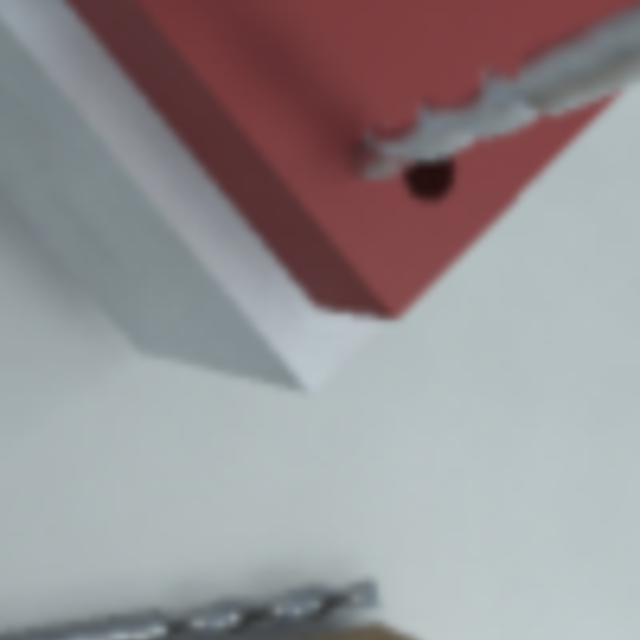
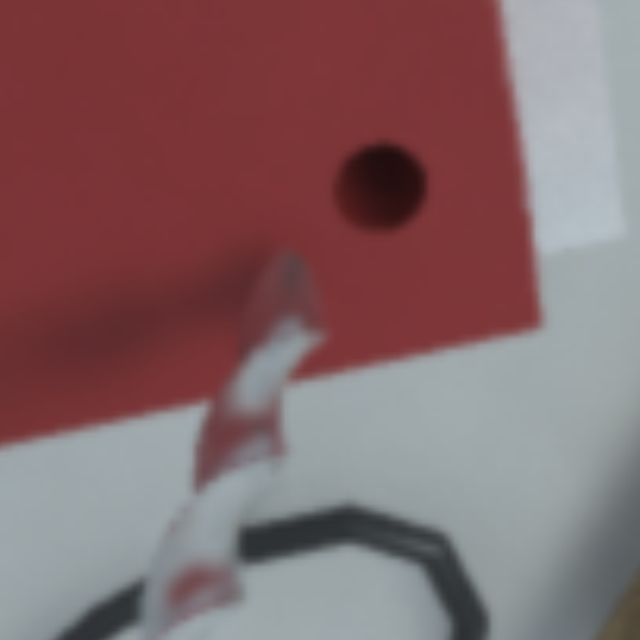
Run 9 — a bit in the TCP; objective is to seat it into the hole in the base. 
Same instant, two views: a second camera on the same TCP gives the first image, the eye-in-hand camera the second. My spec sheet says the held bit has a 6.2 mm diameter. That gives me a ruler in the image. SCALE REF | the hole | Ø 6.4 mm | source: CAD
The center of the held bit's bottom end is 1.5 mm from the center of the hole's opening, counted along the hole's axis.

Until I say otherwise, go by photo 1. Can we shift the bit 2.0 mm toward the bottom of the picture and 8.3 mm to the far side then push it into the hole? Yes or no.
No. Tilt the bit's tail end 7 degrees toward the bottom of the picture and 3 degrees to the far side, pivoting on its leading end. Then make that move, and guide it straight in.
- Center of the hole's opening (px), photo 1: [429, 172]
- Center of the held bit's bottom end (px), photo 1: [365, 155]
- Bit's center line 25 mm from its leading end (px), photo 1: [453, 118]
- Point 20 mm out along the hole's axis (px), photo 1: [514, 171]
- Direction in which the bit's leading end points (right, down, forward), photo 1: [-0.36, 0.27, 0.89]
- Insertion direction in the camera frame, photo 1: [-0.42, 0.14, 0.90]
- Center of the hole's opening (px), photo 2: [380, 188]
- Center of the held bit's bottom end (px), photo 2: [297, 287]
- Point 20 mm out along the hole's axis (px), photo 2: [380, 340]
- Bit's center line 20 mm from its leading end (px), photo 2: [245, 441]
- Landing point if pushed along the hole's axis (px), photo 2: [298, 276]
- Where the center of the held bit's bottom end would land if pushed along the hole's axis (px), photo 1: [359, 155]
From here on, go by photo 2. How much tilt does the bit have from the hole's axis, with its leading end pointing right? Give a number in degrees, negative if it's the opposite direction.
+8
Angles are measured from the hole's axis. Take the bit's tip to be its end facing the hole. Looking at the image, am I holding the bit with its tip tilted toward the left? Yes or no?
No
